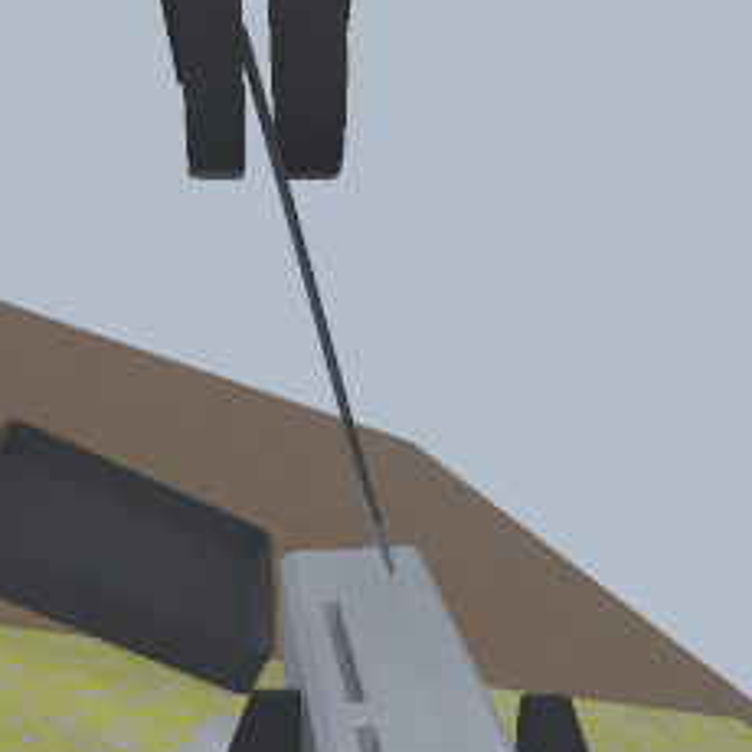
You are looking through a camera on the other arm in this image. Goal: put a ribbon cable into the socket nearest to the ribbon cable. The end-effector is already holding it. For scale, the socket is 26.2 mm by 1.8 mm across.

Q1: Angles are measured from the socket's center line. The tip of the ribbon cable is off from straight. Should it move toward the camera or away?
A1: toward
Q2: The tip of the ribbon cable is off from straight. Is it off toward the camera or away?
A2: away
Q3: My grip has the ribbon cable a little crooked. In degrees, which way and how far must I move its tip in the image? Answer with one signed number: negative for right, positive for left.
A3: 14°
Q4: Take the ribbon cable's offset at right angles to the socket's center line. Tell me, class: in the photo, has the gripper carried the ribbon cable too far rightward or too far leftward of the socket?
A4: It has carried it too far rightward.
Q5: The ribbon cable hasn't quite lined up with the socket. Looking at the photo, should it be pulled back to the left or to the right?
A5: It should be pulled back to the left.
